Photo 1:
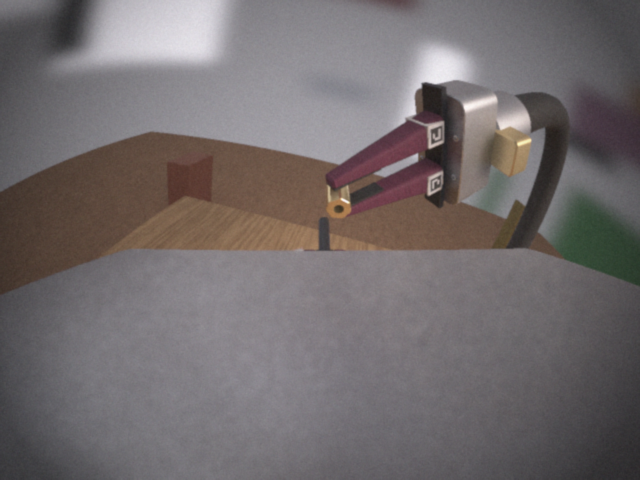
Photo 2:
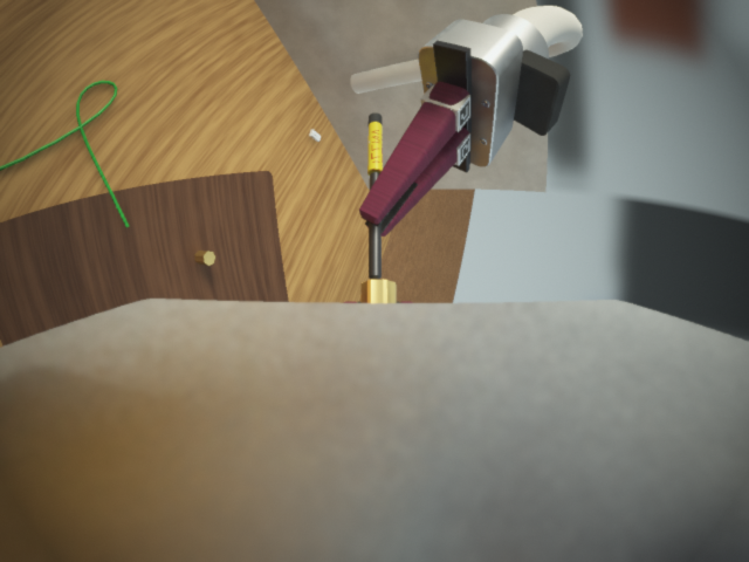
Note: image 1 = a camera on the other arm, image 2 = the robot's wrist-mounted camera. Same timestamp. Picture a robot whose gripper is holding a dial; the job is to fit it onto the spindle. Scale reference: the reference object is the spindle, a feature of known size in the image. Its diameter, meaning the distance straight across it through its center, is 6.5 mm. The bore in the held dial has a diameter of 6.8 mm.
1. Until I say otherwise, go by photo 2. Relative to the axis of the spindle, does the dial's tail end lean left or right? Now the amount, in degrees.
0°
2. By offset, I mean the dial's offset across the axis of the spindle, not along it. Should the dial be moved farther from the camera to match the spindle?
Yes
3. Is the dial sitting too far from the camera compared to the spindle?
No
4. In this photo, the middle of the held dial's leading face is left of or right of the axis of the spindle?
right
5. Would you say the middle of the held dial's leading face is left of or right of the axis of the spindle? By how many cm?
right, 0.17 cm
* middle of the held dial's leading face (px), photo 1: [338, 209]
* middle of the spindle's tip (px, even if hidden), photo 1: [323, 219]
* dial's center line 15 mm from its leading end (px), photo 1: [337, 194]
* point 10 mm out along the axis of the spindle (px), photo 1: [323, 208]
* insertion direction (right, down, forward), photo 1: [0.00, 0.71, -0.70]
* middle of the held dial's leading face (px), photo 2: [378, 284]
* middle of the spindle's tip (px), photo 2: [374, 280]
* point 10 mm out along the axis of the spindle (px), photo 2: [374, 299]
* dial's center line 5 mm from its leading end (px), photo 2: [378, 294]
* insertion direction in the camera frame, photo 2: [0.00, -0.95, 0.31]
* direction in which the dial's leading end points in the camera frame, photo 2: [0.00, -0.95, 0.31]
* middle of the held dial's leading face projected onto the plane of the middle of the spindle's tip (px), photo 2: [378, 273]
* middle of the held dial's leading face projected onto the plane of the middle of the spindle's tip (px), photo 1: [339, 214]
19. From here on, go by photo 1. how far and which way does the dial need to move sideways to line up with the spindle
9.4 mm left
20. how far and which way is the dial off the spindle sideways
9.4 mm right
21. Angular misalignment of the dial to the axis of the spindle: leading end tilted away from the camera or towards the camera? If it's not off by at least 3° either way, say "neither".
neither
